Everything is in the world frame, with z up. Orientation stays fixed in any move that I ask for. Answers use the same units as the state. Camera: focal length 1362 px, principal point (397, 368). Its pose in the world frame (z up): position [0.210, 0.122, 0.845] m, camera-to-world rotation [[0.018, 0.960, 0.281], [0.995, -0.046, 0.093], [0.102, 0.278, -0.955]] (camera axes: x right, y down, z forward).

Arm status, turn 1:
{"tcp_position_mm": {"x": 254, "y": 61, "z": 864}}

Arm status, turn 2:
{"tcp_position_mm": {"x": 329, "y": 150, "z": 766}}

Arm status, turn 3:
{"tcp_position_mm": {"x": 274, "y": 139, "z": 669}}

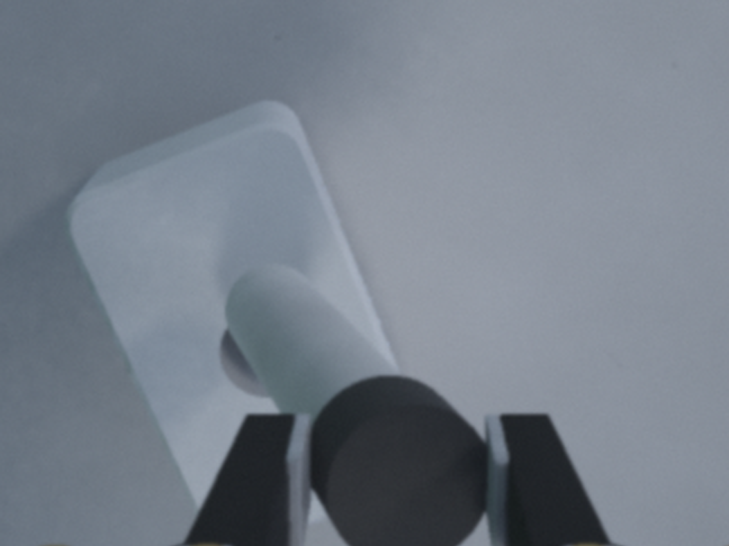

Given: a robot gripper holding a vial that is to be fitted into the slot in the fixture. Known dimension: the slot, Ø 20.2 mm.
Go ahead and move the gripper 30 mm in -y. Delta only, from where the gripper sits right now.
{"x": 0, "y": -30, "z": 0}
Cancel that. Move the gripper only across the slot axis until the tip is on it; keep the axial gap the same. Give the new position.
{"x": 287, "y": 138, "z": 669}
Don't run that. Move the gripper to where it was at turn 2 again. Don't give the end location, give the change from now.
{"x": 55, "y": 11, "z": 97}
